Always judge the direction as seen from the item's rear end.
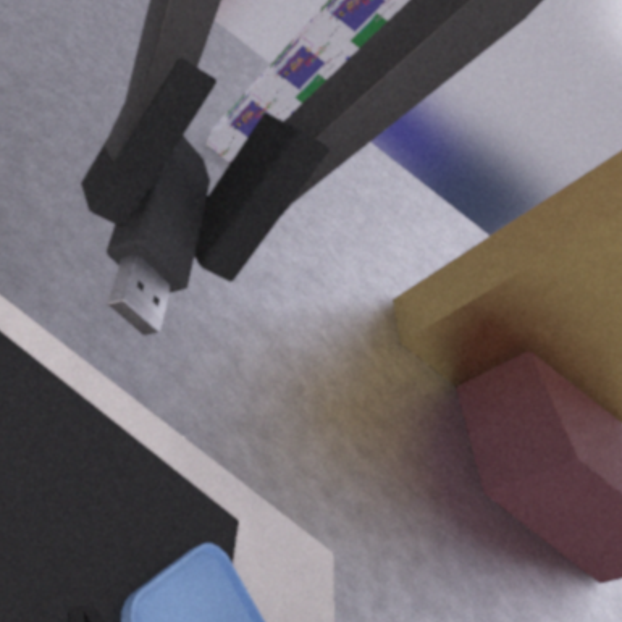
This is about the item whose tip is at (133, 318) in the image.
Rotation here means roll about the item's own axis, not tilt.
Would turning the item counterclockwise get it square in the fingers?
No
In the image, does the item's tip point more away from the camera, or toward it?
Toward
